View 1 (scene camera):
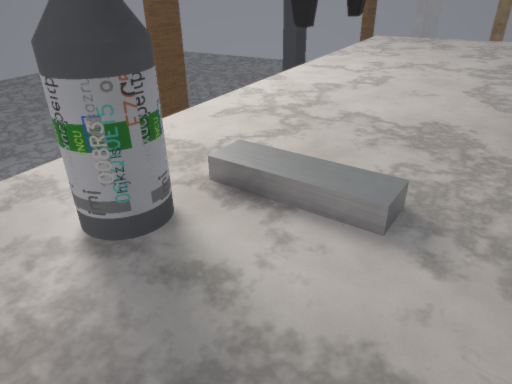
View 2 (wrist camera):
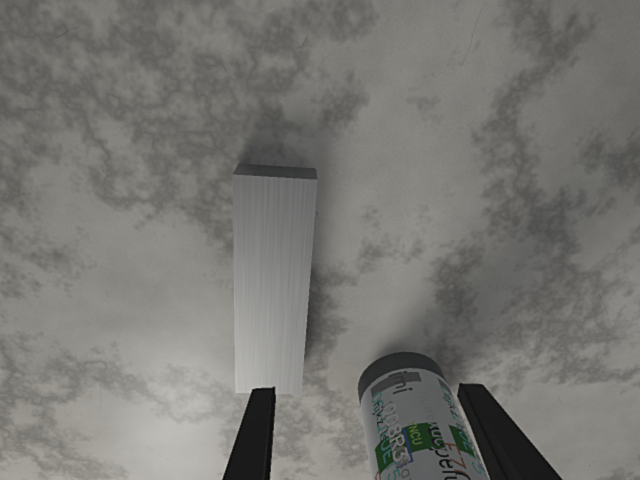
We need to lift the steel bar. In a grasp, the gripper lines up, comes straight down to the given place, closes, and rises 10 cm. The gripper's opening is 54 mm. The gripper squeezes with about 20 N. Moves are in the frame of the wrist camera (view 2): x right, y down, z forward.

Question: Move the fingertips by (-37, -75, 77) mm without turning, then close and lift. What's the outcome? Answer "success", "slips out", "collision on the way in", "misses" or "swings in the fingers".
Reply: swings in the fingers

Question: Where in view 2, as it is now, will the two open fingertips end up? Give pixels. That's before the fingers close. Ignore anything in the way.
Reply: (215, 176) and (328, 177)

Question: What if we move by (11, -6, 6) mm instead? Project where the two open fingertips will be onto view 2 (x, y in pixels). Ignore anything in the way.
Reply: (313, 367) and (487, 364)

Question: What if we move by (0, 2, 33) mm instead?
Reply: (285, 364) and (428, 362)

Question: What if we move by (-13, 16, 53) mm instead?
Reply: (257, 384) and (385, 382)

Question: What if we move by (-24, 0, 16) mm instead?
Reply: (206, 375) and (369, 372)
